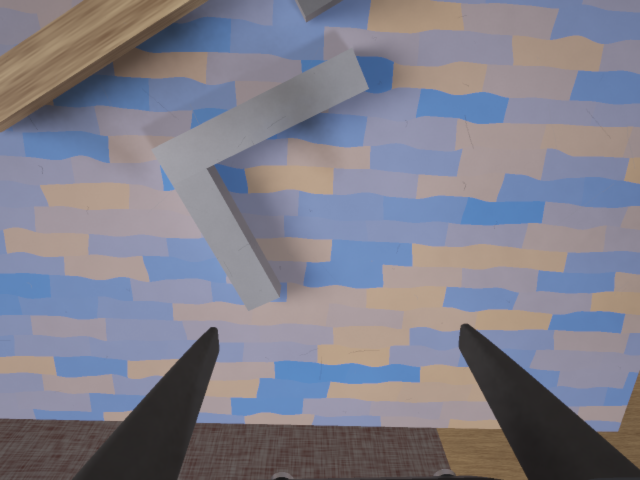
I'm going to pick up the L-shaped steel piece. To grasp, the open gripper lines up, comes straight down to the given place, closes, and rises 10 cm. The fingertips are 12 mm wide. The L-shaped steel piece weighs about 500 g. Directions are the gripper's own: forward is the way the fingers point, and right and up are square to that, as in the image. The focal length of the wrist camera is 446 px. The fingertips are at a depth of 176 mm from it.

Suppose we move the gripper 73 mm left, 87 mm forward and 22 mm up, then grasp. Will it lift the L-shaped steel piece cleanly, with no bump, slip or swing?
No

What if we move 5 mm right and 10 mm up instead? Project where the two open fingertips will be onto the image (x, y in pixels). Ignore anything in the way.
(228, 315) and (474, 312)

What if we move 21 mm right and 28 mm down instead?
(276, 395) and (503, 392)

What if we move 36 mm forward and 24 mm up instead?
(229, 248) and (439, 246)

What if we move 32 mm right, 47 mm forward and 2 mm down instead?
(302, 288) and (493, 285)

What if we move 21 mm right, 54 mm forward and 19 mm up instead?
(280, 242) and (472, 240)

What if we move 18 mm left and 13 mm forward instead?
(182, 322) and (408, 319)

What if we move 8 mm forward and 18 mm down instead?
(225, 364) and (449, 361)

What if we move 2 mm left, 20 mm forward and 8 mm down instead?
(224, 329) and (439, 326)
